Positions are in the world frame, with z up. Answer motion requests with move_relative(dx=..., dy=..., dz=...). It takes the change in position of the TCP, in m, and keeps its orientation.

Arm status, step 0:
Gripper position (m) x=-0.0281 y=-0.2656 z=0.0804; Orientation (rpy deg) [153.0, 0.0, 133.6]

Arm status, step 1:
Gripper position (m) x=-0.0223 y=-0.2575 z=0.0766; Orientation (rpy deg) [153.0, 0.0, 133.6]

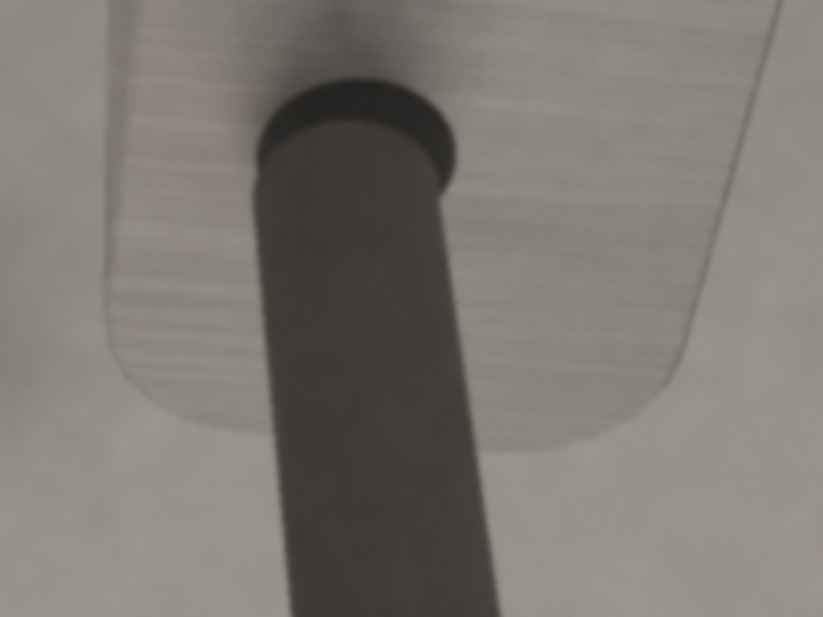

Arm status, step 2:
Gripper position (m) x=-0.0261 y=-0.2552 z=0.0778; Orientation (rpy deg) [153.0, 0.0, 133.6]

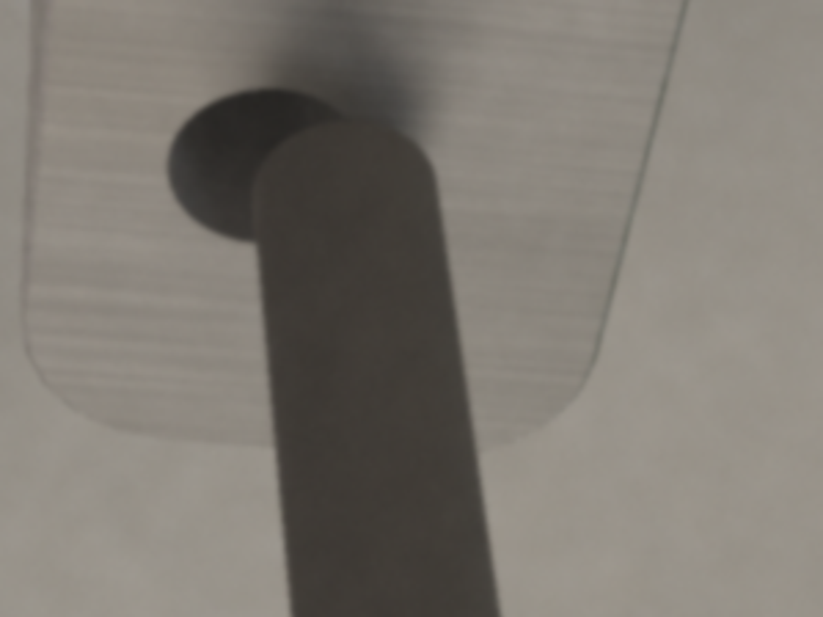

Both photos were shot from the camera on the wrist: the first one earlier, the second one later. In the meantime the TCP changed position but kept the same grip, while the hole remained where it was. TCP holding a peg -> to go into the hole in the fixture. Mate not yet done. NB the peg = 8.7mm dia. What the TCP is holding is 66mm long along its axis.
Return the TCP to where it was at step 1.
move_relative(dx=0.0038, dy=-0.0023, dz=-0.0012)
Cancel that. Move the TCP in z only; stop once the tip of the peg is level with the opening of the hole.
move_relative(dx=0.0000, dy=0.0000, dz=-0.0032)
